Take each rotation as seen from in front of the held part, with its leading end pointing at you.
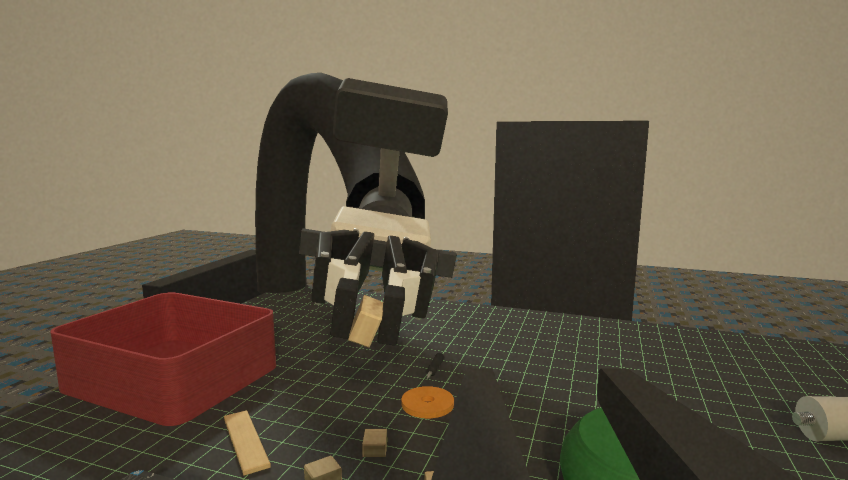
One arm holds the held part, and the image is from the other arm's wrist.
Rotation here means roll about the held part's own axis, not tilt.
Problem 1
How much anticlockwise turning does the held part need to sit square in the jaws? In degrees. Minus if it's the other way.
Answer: 13
